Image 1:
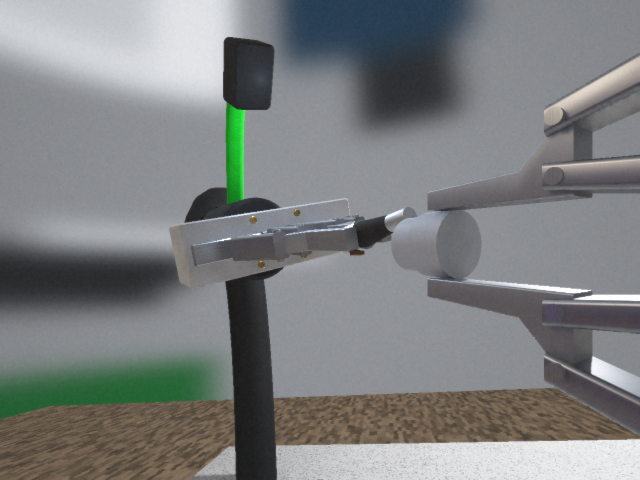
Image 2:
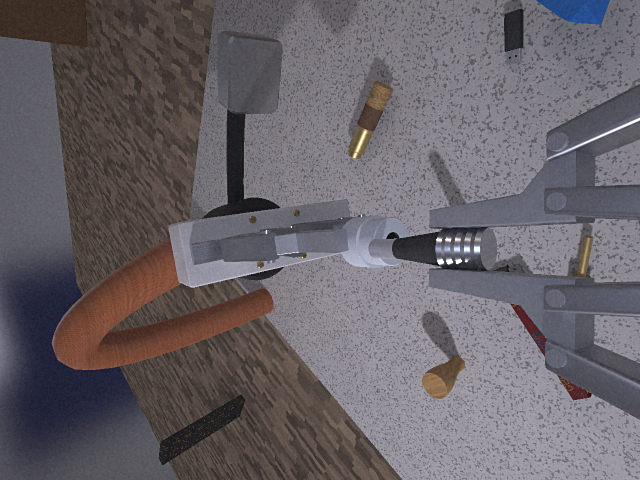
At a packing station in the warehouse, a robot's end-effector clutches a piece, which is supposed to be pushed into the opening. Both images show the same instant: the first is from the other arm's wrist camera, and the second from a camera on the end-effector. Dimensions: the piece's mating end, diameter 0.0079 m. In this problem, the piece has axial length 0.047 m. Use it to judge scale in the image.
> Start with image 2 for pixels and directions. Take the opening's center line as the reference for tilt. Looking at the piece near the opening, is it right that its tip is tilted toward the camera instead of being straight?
Yes
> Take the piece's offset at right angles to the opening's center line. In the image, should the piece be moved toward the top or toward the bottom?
Top
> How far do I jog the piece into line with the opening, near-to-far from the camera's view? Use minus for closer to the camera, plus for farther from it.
+11.4 mm
